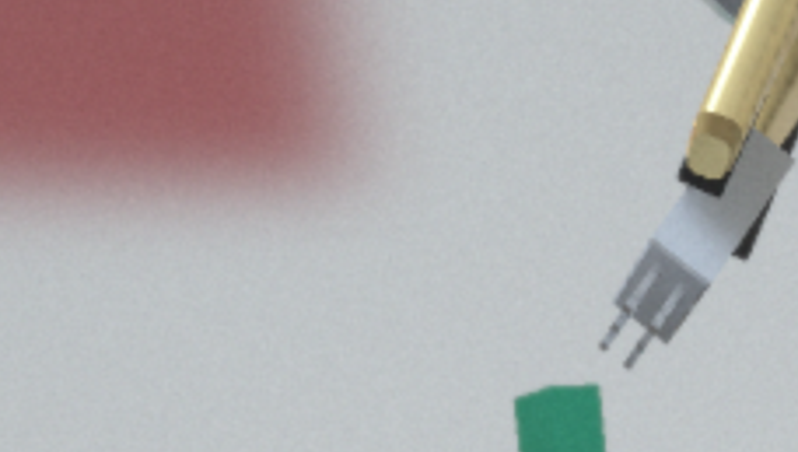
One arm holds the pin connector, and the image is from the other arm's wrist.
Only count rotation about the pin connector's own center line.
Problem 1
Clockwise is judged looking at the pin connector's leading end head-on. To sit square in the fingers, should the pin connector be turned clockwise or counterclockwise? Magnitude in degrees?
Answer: Counterclockwise, 11 deg
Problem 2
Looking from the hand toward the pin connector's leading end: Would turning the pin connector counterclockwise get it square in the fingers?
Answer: No
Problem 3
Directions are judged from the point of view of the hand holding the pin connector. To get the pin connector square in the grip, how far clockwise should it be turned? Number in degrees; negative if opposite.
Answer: 11
